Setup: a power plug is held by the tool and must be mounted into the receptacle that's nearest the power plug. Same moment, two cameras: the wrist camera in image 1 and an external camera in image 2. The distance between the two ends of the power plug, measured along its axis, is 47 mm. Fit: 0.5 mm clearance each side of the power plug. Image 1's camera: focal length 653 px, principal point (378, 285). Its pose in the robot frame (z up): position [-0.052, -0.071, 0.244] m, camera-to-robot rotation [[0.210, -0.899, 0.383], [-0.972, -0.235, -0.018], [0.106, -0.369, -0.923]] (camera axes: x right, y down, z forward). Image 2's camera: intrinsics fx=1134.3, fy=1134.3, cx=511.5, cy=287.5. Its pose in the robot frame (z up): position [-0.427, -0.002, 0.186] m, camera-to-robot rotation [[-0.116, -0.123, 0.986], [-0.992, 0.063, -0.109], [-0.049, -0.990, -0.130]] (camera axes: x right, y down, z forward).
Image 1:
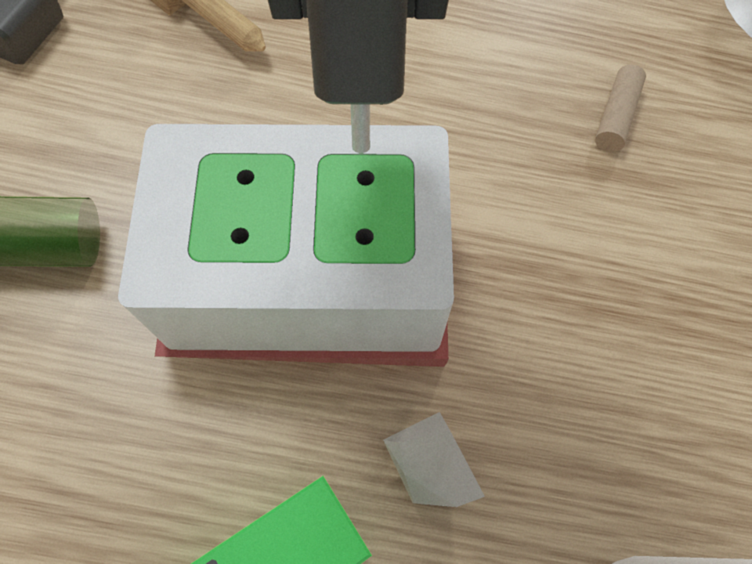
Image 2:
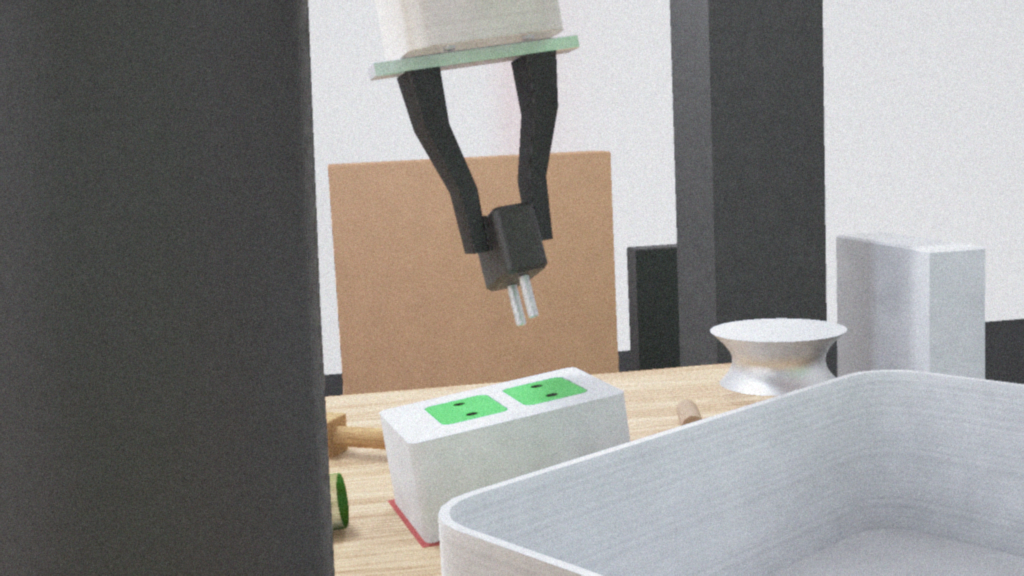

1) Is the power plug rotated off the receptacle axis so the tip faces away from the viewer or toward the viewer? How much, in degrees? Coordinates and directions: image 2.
Toward, 18 deg
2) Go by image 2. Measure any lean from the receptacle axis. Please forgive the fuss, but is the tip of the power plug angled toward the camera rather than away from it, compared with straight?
Yes
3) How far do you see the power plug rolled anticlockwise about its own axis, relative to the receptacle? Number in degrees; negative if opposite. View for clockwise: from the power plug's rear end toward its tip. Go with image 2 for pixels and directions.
0
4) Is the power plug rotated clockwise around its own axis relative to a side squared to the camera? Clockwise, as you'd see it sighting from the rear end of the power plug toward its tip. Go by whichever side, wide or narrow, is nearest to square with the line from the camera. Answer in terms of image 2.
No
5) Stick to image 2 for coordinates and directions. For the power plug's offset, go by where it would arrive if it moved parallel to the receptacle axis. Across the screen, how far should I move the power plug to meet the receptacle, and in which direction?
2.4 mm to the right
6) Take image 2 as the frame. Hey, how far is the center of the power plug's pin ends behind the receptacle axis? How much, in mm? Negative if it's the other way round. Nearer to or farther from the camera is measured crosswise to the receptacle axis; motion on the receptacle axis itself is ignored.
+6.5
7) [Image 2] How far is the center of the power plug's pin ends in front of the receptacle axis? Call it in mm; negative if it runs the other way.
-6.5
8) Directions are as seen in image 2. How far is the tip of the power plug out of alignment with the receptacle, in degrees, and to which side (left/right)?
6 degrees, right
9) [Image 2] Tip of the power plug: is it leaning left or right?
Right.
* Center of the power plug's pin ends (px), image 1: (361, 125)
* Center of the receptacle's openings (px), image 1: (365, 206)
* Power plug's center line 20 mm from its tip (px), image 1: (360, 51)
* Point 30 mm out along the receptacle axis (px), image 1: (362, 147)
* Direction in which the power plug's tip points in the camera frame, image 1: [0.00, 0.65, 0.76]
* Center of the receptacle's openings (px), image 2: (543, 390)
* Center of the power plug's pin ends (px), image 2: (527, 321)
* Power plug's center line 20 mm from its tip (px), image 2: (516, 276)
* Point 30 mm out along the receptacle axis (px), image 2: (533, 321)
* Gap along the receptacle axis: 29.3 mm
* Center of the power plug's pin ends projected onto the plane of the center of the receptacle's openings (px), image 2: (537, 387)
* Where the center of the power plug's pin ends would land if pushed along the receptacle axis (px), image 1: (364, 185)
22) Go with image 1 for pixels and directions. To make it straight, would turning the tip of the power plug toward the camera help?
No
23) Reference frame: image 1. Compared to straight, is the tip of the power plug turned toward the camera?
Yes
